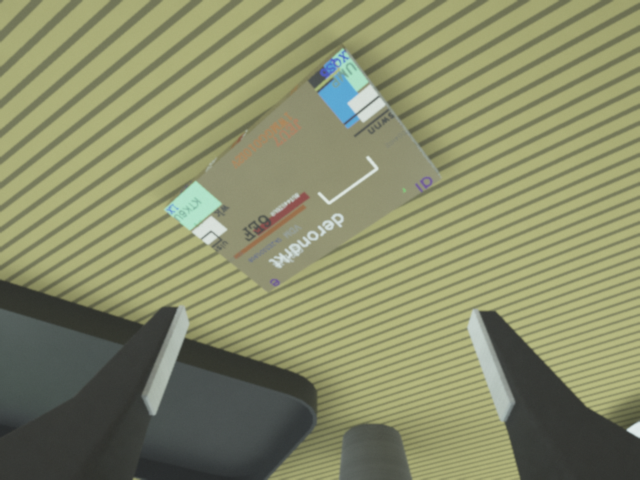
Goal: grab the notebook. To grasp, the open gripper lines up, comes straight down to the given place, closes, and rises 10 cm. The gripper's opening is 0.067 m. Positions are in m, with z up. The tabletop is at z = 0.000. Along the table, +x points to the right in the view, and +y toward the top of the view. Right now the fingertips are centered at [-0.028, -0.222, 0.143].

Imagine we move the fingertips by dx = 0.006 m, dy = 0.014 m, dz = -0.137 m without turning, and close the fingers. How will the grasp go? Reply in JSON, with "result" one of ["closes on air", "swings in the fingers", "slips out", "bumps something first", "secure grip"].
{"result": "slips out"}

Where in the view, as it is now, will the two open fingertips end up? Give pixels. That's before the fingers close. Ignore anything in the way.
[273, 87] and [410, 88]

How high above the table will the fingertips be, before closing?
0.006 m

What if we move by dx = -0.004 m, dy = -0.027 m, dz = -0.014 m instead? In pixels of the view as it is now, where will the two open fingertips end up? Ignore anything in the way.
[203, 342] and [423, 345]

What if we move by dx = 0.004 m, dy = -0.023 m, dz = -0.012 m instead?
[226, 338] and [455, 342]

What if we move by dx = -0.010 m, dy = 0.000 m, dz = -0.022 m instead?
[174, 255] and [411, 258]

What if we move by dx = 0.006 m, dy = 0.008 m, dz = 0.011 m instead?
[195, 324] and [525, 329]

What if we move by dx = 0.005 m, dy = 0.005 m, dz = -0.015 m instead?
[219, 256] and [478, 259]

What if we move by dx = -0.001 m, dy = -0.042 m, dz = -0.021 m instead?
[224, 355] and [421, 358]

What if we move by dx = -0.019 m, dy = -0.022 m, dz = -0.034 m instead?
[172, 283] and [370, 285]
